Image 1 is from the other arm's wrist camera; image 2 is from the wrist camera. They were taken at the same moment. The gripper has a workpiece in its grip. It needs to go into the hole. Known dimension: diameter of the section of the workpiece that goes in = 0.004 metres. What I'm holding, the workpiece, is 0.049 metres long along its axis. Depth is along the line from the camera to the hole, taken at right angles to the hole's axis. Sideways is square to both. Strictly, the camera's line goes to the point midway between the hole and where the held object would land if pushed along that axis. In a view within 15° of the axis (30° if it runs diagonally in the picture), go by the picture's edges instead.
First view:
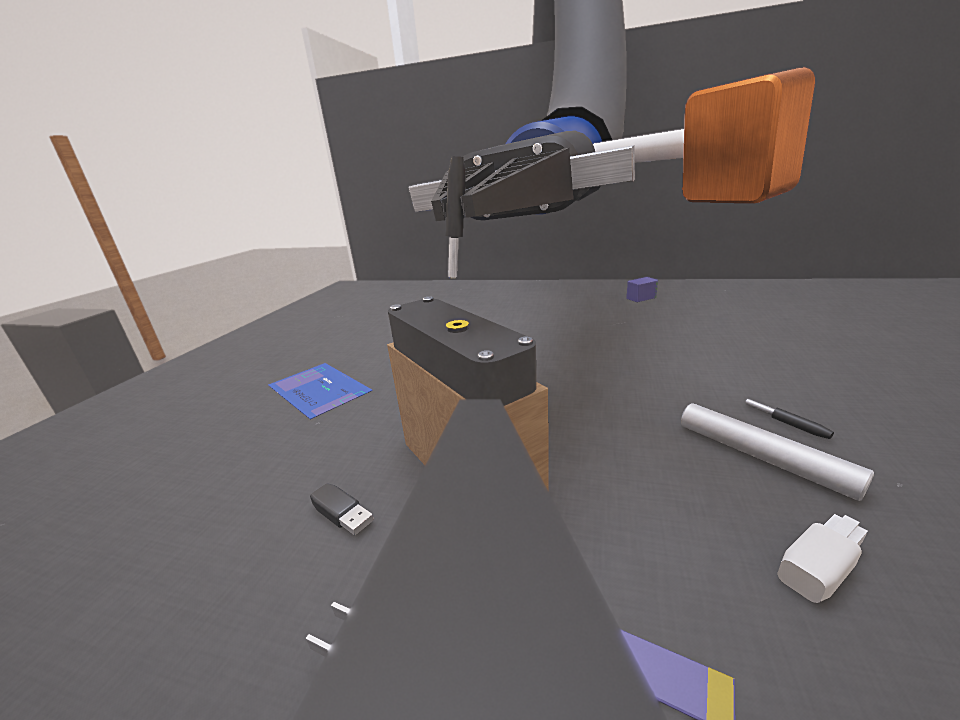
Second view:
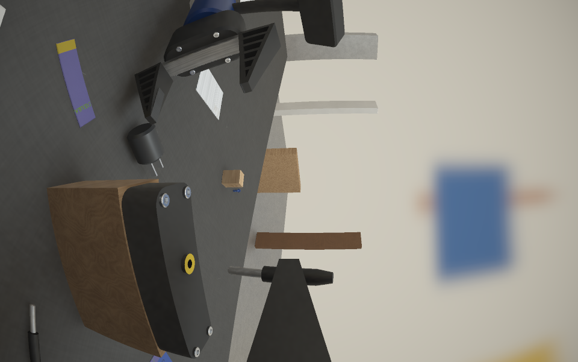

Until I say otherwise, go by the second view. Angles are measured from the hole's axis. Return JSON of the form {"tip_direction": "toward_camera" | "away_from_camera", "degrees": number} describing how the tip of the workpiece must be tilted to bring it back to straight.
{"tip_direction": "toward_camera", "degrees": 8}

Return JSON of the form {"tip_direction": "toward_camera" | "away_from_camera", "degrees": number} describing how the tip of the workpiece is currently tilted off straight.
{"tip_direction": "away_from_camera", "degrees": 8}

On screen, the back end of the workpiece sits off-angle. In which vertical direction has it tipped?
Down

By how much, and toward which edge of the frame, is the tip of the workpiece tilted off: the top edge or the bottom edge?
2° toward the top edge

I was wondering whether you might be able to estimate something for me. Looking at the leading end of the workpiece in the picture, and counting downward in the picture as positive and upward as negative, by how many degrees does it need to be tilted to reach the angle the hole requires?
+2°

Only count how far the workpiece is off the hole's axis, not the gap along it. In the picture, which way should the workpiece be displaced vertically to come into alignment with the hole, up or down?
Up
